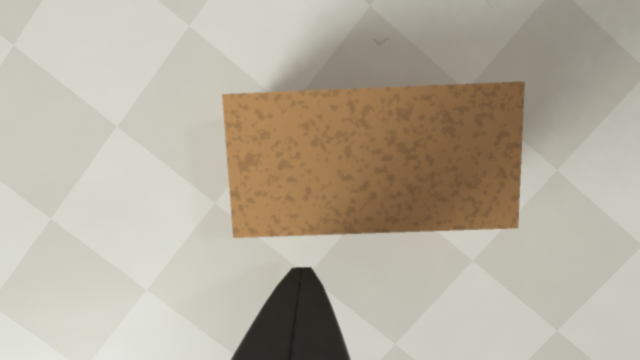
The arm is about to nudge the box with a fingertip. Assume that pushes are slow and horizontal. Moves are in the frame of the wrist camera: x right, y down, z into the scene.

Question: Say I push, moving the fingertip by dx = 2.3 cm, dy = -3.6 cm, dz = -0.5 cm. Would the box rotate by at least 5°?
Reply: No

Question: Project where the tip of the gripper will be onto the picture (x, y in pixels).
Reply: [360, 181]

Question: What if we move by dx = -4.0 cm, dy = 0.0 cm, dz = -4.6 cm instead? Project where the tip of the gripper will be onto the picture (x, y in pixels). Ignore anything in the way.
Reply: [132, 328]

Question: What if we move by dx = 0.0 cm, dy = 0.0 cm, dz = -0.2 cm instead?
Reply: [301, 273]

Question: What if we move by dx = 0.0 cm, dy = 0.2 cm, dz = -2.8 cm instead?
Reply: [297, 307]

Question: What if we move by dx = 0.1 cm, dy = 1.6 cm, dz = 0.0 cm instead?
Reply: [303, 311]
